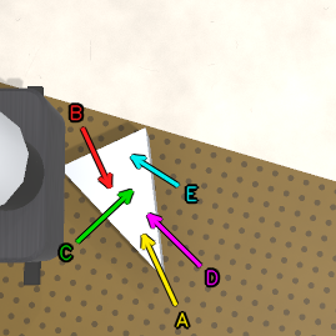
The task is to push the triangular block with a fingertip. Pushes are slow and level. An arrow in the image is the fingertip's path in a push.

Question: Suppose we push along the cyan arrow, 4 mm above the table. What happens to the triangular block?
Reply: It slides, and turns counterclockwise by about 15° (seen from above).

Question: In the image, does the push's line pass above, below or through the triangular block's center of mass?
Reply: Above it

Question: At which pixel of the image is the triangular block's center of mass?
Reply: (125, 193)

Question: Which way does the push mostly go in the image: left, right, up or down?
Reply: left

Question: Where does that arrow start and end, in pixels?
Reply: From (177, 184) to (133, 157)
